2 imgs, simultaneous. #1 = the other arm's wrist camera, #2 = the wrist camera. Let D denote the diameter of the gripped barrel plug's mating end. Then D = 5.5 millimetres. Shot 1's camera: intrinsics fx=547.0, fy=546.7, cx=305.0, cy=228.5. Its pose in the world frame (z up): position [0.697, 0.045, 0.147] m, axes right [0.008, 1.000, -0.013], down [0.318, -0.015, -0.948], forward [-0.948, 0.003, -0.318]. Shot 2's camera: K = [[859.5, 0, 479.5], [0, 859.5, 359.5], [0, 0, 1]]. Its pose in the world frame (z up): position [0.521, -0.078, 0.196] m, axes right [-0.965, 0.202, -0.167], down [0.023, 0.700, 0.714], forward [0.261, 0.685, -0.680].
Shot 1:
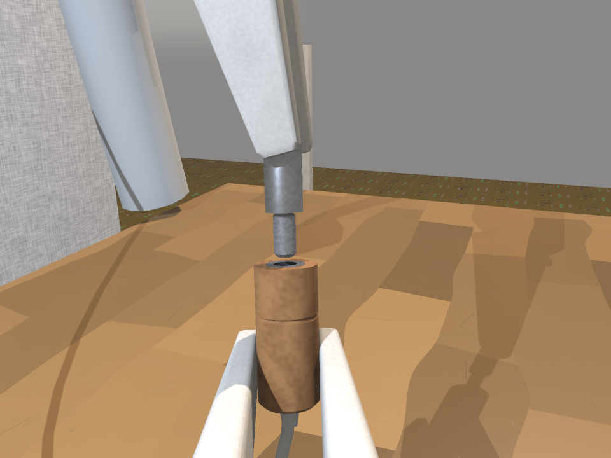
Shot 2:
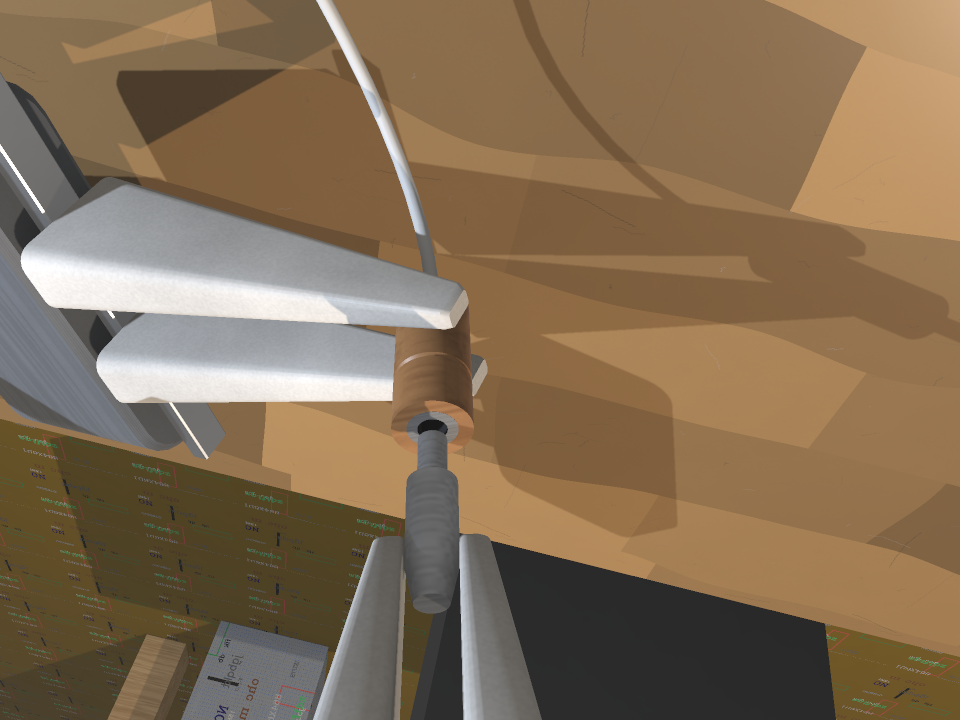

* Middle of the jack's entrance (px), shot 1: [285, 263]
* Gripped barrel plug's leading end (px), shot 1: [285, 256]
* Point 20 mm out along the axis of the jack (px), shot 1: [283, 182]
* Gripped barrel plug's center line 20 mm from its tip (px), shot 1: [283, 174]
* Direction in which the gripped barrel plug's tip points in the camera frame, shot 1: [0.02, 0.99, 0.11]
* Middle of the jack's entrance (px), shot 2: [432, 429]
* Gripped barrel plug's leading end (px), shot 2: [432, 436]
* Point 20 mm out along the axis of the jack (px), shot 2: [432, 516]
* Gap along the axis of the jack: 1.8 mm
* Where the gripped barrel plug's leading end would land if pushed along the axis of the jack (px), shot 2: [432, 429]
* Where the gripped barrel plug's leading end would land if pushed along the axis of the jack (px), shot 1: [285, 263]
